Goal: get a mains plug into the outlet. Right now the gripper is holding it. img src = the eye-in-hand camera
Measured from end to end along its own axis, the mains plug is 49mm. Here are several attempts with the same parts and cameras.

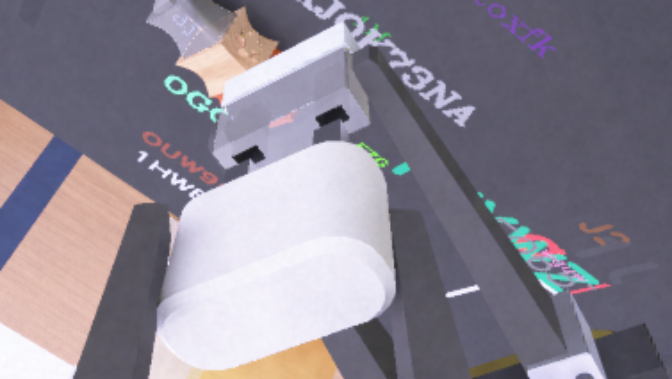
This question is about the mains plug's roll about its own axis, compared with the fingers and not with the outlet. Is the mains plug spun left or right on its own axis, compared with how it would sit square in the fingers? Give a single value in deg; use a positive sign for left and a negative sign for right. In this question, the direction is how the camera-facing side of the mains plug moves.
31
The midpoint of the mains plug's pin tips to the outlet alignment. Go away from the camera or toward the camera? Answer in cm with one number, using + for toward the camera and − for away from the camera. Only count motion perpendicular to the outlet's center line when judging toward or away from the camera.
-0.21
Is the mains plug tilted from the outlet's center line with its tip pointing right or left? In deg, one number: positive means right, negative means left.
1
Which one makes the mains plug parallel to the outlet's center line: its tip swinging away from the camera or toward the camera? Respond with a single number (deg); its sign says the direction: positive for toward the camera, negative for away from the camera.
3
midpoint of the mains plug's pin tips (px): (286, 150)
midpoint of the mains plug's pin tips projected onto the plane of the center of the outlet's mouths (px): (287, 130)

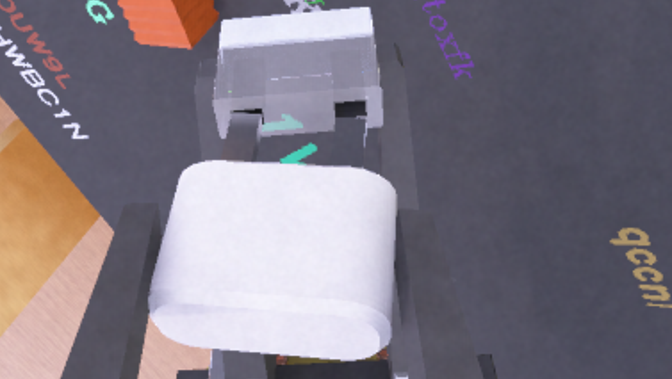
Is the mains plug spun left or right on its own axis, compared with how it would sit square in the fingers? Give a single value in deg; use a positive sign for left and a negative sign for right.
6
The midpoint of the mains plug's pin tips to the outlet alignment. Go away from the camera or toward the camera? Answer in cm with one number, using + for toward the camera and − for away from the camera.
0.00
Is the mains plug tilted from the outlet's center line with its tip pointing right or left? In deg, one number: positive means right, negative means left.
7
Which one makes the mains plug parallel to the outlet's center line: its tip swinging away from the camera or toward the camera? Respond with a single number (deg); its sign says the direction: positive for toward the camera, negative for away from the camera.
-7
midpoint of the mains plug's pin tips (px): (298, 120)
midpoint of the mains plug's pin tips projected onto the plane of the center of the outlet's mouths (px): (298, 113)

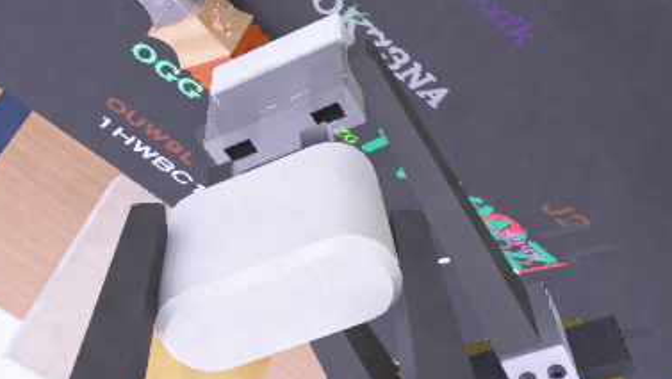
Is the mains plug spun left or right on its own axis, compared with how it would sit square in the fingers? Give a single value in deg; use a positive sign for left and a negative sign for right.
26
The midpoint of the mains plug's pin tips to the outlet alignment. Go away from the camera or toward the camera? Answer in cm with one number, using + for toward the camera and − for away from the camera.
0.06
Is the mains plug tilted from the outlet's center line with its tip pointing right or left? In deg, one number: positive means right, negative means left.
-3
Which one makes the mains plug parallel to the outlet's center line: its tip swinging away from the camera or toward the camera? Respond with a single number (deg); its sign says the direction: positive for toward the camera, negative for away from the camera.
7
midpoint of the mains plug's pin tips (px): (269, 151)
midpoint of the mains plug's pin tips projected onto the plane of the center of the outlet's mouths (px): (270, 135)

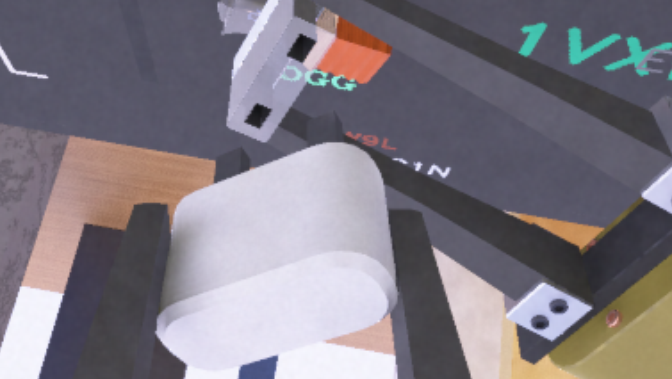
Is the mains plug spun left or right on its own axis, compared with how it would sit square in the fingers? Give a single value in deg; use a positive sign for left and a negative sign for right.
28
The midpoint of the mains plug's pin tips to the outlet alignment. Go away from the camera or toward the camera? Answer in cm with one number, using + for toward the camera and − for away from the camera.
-0.01
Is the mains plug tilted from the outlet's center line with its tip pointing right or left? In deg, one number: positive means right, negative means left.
0
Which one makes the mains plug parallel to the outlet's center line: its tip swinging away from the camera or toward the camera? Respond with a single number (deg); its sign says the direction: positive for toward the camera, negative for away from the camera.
0
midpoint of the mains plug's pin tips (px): (278, 139)
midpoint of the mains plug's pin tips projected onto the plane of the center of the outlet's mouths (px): (279, 83)

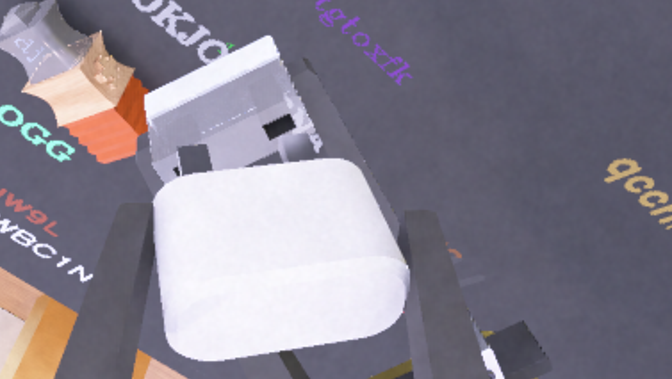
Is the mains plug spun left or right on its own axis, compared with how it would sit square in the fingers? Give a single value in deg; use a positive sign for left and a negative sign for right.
0
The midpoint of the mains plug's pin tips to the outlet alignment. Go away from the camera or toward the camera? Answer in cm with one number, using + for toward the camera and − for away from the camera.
-0.27
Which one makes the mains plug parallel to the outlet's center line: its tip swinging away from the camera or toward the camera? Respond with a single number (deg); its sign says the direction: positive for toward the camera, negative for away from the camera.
-2
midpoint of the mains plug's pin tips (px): (242, 145)
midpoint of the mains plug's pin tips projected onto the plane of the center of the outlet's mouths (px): (239, 136)

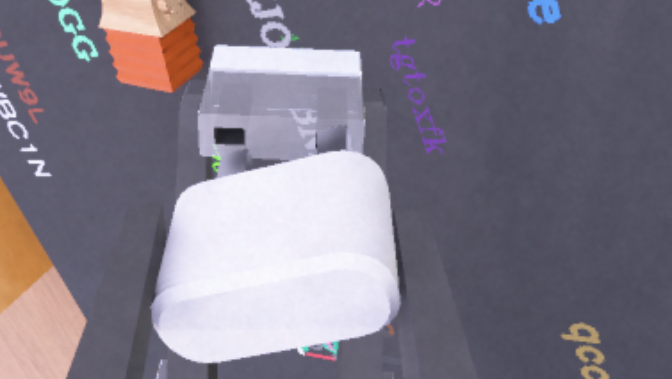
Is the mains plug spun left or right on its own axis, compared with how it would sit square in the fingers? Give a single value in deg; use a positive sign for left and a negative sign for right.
20
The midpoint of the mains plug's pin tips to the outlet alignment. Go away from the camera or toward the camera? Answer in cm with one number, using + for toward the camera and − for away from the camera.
0.16
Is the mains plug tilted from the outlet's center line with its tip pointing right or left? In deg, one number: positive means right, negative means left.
0
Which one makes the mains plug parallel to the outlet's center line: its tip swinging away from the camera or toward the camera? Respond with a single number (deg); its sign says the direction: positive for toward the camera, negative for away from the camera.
0
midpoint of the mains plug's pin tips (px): (285, 145)
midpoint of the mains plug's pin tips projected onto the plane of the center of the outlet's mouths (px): (285, 145)

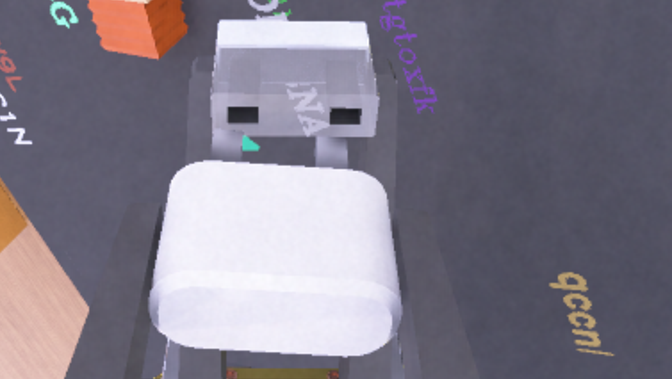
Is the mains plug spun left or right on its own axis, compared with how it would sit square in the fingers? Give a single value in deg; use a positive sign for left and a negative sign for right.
-3
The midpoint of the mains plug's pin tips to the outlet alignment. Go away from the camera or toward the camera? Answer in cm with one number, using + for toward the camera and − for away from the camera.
0.42
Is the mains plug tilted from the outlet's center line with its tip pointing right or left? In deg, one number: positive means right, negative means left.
1
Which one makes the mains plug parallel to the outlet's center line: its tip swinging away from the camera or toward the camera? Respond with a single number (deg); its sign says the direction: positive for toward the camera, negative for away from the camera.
0
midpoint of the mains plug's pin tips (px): (279, 139)
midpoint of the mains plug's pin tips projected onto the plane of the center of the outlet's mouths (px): (279, 131)

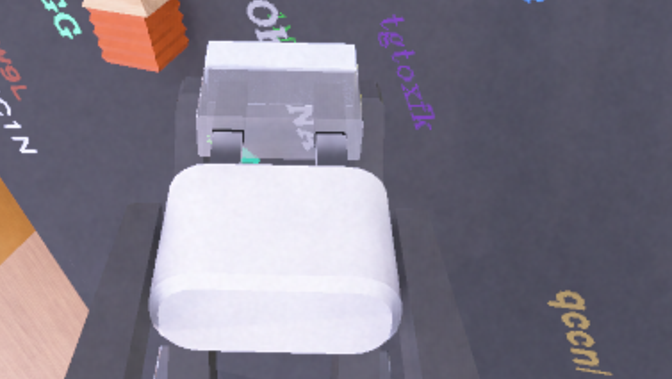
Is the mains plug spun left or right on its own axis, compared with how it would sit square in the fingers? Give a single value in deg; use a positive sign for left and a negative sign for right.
0
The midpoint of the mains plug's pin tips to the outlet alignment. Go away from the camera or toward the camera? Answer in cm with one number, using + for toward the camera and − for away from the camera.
0.00
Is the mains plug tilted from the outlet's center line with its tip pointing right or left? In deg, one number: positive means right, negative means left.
0
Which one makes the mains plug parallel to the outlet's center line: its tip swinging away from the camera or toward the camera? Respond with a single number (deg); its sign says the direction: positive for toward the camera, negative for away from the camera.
0
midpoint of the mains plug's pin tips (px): (279, 139)
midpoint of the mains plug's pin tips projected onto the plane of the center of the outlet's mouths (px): (279, 138)
